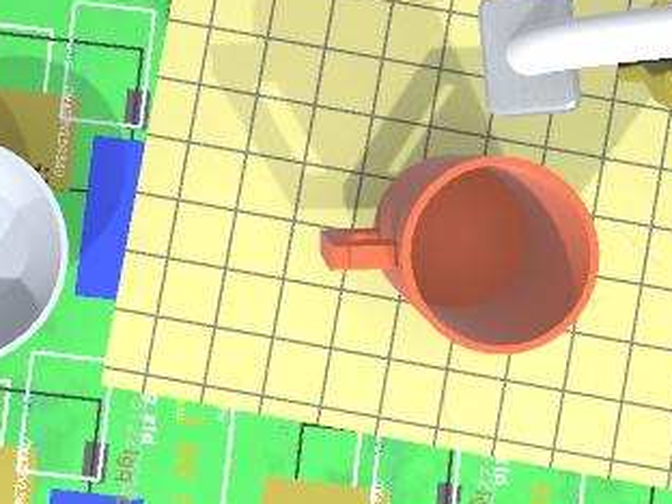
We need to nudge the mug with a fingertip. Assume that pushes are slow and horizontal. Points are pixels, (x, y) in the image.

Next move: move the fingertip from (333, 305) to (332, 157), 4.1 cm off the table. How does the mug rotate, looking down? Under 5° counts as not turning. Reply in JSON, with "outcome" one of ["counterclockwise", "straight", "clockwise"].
{"outcome": "clockwise"}
